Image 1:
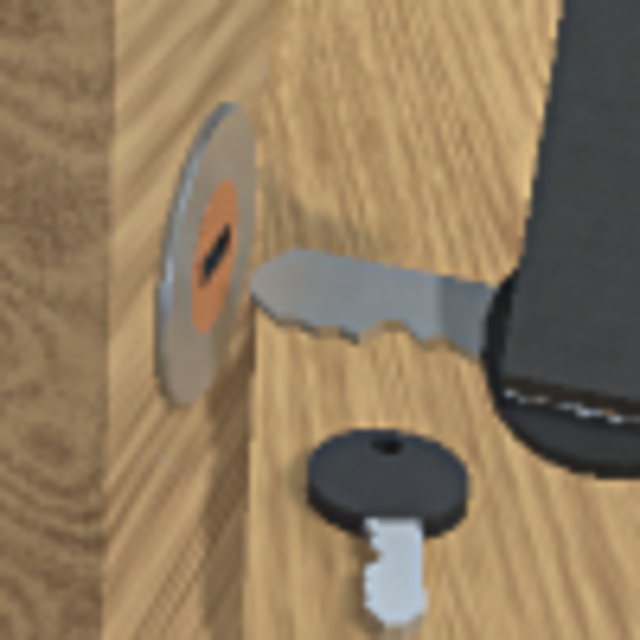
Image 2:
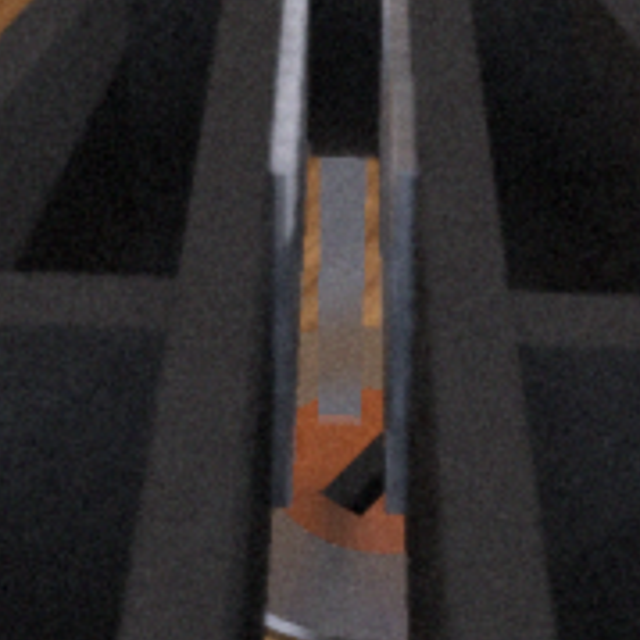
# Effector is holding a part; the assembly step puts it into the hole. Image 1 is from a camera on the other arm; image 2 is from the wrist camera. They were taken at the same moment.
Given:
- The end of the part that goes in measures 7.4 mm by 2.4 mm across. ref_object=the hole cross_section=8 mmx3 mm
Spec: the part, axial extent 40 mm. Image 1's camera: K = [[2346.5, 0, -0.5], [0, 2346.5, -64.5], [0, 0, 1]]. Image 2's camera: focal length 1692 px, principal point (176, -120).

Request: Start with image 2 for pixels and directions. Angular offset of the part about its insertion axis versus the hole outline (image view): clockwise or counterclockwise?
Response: counterclockwise
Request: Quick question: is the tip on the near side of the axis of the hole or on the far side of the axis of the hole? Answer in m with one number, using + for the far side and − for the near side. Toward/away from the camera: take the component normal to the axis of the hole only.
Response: 0.0008
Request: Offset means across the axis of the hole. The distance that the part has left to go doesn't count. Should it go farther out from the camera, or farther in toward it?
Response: Farther in toward the camera, 0.8 mm.
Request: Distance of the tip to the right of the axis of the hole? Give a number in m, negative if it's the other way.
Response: -0.0024
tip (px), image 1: (253, 284)
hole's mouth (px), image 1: (214, 256)
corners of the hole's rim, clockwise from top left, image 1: (229, 220), (228, 251), (200, 292), (201, 261)
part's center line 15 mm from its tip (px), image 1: (424, 318)
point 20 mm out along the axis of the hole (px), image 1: (444, 300)
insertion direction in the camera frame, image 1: [-0.92, -0.13, 0.36]
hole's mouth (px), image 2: (378, 466)
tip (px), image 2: (339, 410)
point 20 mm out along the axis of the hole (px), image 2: (385, 186)
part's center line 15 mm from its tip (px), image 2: (342, 200)
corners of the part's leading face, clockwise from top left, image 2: (319, 396), (360, 398), (360, 424), (318, 422)
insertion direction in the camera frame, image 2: [0.03, 0.91, 0.41]
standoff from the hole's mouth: 0.0034 m
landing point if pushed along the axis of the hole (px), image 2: (338, 454)
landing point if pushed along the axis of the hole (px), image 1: (216, 277)
